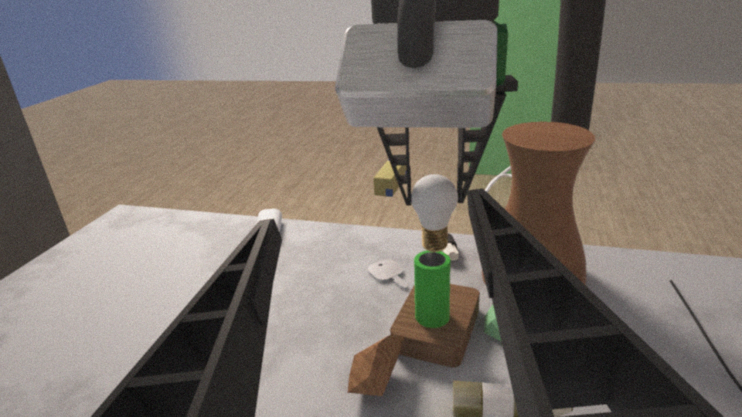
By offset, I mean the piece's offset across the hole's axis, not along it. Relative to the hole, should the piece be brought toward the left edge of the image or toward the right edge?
It should be brought toward the left edge.
